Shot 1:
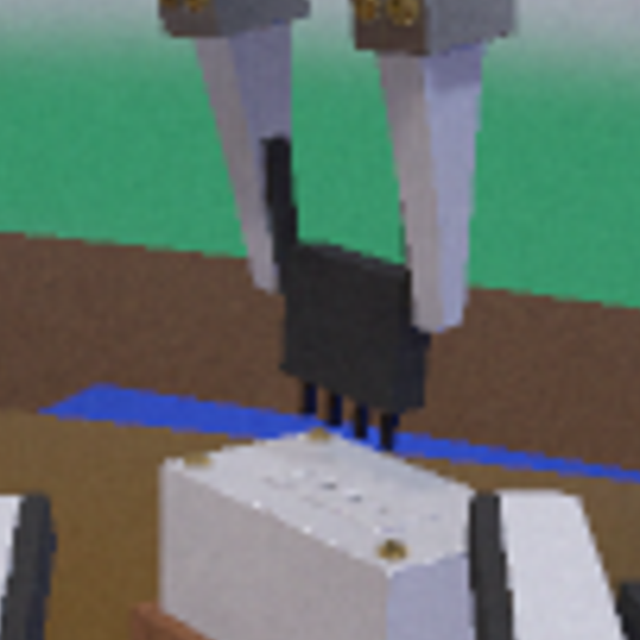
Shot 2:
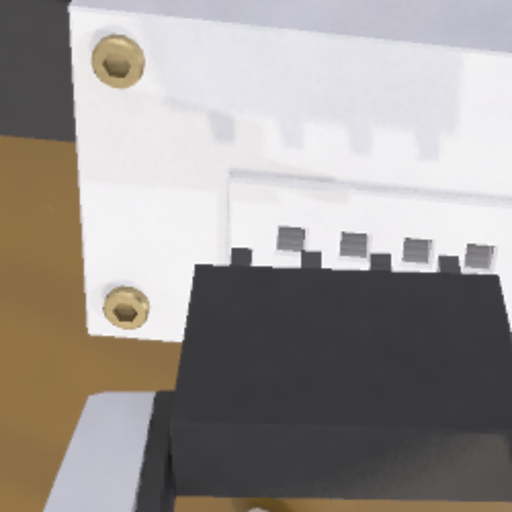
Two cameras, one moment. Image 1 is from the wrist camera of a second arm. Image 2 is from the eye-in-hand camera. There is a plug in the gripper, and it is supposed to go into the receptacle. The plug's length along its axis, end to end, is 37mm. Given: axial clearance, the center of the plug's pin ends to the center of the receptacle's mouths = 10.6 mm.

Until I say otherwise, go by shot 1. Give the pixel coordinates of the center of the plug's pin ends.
(345, 431)
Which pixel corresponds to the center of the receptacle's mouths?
(344, 490)
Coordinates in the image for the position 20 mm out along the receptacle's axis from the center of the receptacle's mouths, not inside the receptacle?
(349, 396)
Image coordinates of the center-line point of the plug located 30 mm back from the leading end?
(357, 290)
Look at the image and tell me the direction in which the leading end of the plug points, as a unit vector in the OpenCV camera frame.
[-0.08, 0.92, 0.38]
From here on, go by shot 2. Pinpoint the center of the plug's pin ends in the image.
(345, 260)
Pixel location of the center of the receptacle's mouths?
(385, 249)
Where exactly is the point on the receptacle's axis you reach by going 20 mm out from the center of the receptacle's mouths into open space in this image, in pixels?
(385, 339)
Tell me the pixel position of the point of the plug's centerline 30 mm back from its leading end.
(350, 420)
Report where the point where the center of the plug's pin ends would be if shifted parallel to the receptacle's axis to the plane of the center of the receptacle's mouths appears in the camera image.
(347, 216)
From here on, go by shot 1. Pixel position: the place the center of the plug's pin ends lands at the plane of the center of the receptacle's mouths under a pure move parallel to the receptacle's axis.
(343, 479)
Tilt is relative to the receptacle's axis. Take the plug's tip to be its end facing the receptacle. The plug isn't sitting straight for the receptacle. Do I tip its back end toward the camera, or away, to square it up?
Away
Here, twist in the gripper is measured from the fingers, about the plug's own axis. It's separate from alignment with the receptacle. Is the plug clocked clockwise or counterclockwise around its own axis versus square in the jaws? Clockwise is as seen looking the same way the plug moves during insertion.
Clockwise
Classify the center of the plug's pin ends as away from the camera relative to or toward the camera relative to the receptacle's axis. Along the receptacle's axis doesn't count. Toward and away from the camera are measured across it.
Away
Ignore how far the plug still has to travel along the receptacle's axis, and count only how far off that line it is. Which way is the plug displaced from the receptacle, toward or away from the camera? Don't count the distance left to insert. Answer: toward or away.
away
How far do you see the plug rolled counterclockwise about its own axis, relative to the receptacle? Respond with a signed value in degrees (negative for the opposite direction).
2.3
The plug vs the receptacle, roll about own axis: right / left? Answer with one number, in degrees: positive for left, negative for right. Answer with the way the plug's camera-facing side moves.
-2.3
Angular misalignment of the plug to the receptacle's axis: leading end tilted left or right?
Left
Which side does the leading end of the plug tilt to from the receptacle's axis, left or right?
Left
